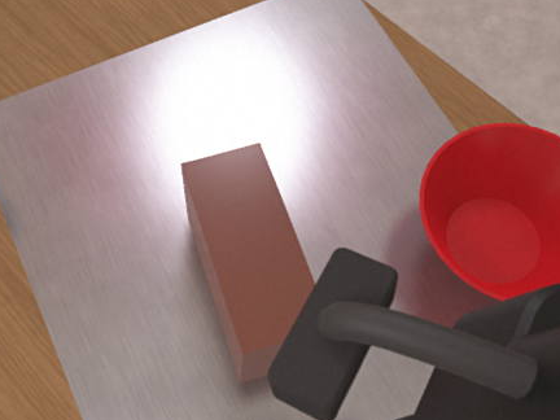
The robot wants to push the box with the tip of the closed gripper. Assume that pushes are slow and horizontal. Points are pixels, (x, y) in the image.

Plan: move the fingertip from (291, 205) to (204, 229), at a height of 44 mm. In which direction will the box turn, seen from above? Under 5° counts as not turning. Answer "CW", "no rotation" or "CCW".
CCW
